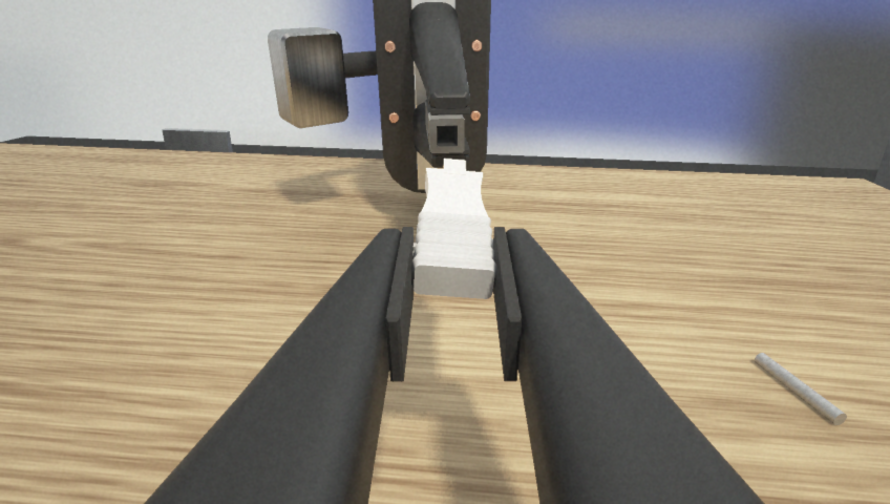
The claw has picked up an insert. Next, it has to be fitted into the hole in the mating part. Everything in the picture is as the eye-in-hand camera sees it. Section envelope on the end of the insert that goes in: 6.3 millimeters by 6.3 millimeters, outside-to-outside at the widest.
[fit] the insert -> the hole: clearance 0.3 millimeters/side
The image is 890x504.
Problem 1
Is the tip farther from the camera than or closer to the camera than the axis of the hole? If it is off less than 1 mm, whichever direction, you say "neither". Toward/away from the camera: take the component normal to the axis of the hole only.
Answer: Farther
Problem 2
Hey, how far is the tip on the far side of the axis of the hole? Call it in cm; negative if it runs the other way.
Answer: +0.30
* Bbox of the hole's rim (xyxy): [436, 125, 457, 146]
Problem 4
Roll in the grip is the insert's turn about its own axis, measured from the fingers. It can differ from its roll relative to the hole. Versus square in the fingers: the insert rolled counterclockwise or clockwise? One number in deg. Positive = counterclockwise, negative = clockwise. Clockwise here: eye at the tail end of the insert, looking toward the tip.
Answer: -5.0
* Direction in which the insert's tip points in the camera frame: [0.00, -0.49, 0.87]
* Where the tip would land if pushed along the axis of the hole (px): [446, 145]
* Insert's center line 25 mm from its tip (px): [453, 202]
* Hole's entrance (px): [447, 136]
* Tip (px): [453, 169]
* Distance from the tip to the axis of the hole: 0.32 cm
